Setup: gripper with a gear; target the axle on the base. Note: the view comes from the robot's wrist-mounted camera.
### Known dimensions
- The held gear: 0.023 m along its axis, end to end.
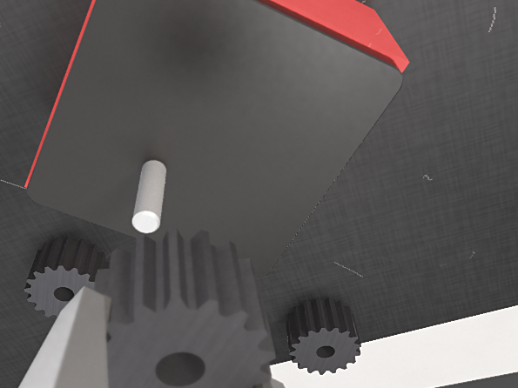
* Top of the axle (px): [145, 223]
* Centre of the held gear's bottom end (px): [176, 294]
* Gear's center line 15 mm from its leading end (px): [179, 340]
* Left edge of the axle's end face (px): [134, 222]
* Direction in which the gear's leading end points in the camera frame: [-0.10, -0.51, 0.86]
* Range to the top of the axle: 19.8 cm
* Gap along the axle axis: 47.0 mm
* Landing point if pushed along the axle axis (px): [184, 185]

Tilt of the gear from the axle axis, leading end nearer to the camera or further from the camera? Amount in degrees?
4° further

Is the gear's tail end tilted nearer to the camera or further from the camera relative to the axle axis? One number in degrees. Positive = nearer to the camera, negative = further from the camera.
4

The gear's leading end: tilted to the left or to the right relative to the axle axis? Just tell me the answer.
Left

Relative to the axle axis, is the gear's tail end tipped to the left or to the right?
Right

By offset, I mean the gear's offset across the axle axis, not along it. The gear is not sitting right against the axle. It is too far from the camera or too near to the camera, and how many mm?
Too near to the camera, by 17.1 mm.

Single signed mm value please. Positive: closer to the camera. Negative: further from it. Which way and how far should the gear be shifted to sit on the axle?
-17.1
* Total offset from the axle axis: 20.4 mm
